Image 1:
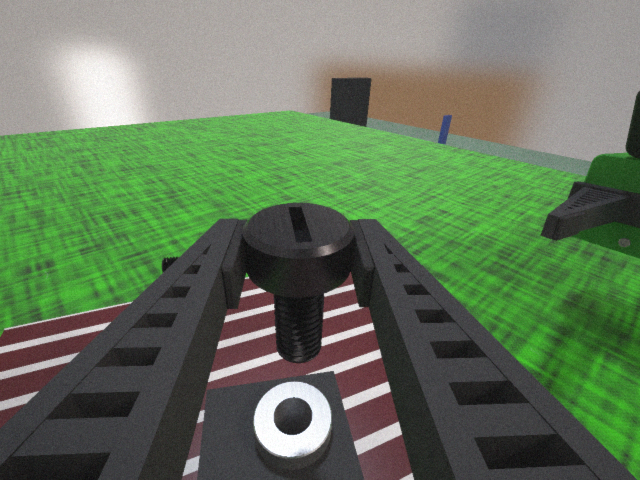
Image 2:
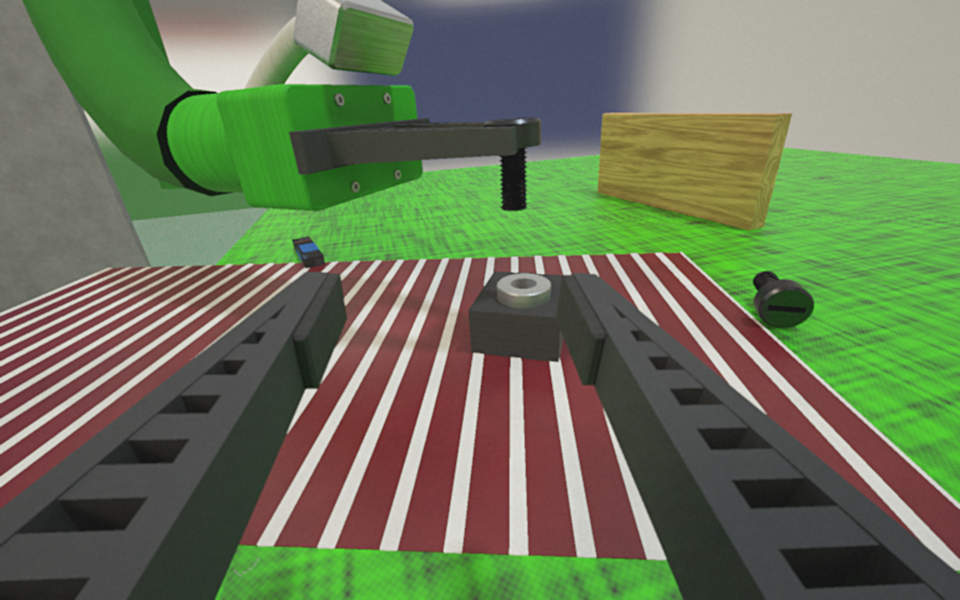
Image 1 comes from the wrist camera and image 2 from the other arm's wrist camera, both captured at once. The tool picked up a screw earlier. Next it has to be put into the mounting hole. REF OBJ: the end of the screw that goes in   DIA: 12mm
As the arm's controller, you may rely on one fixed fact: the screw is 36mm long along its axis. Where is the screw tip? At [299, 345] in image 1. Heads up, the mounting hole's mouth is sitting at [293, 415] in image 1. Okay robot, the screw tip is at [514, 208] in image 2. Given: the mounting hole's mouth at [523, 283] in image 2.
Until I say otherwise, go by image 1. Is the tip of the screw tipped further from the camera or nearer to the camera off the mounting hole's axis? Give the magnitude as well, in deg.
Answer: 0°
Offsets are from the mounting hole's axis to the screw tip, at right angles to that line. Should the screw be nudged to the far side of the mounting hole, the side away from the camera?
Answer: Yes
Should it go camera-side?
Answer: No.
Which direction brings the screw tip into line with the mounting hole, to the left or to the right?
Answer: Left
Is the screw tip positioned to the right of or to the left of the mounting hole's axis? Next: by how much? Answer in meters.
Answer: Right, 0.0017 m
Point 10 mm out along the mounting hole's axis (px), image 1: [292, 396]
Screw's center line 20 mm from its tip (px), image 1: [299, 284]
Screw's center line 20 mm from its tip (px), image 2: [513, 160]
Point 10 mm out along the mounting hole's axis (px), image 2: [523, 263]
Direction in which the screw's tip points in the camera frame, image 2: [0.06, 0.90, 0.43]
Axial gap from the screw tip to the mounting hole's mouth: 0.0362 m
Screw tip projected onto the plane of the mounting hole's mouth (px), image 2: [515, 284]
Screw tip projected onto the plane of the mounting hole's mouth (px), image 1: [298, 425]
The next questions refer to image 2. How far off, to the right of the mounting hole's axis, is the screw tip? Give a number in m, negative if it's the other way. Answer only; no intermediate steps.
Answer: -0.0039
